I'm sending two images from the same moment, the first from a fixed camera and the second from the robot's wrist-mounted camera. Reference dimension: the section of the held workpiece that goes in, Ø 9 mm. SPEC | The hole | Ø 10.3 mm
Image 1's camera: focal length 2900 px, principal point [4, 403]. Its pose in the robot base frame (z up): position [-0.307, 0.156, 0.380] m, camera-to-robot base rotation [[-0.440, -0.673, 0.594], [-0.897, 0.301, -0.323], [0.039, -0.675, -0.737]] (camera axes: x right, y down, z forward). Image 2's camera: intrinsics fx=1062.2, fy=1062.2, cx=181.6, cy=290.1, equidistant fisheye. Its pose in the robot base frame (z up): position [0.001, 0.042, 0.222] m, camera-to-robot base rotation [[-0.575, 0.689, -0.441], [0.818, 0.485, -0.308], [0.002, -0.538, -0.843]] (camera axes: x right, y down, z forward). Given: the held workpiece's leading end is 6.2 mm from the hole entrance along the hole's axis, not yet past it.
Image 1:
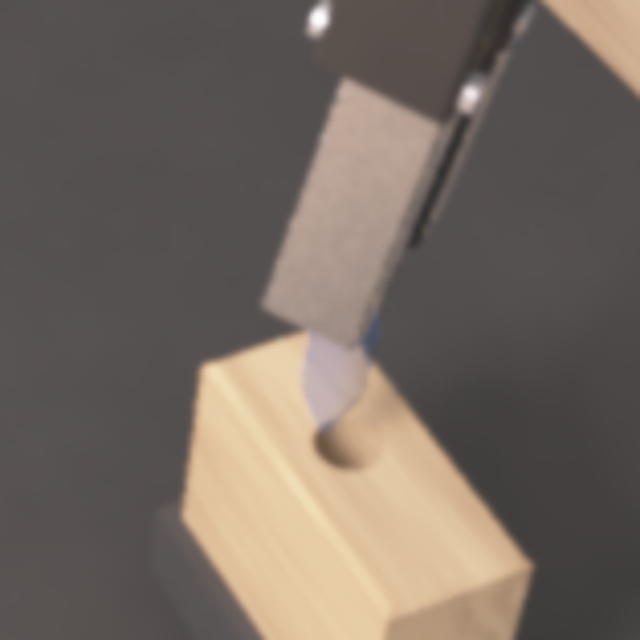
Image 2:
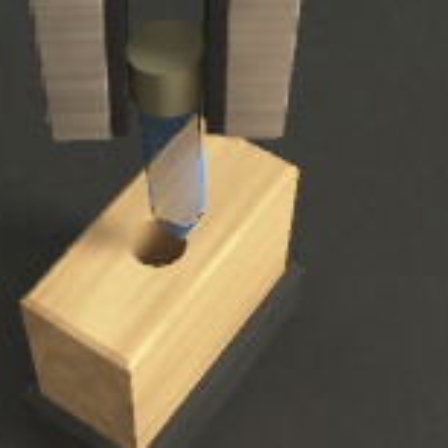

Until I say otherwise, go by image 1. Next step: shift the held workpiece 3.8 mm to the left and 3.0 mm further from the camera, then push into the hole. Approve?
Not yet. That move goes the wrong way. Tilt the held workpiece's back end 3 deg nearer to the camera, pivoting on its lower end. Shift the held workpiece 3.8 mm to the right and 3.0 mm further from the camera. Then push it straight in.
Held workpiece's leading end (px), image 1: [324, 425]
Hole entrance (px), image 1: [347, 444]
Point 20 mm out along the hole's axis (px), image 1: [365, 348]
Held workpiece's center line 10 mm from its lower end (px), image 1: [334, 375]
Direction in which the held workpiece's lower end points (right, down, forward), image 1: [-0.07, 0.71, 0.71]
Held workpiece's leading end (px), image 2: [180, 234]
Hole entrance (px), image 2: [157, 242]
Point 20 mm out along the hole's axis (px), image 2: [155, 170]
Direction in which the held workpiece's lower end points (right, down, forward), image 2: [0.05, 0.54, 0.84]
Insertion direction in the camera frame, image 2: [0.00, 0.54, 0.84]
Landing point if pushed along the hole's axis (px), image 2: [180, 255]
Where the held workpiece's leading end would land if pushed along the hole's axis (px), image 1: [319, 454]
